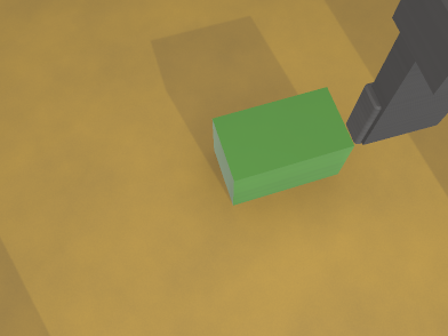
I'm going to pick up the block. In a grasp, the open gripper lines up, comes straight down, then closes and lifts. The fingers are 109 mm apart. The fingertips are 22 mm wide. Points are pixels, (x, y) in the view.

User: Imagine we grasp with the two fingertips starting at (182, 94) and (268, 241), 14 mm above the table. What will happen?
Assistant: It's held firmly, and lifts cleanly.
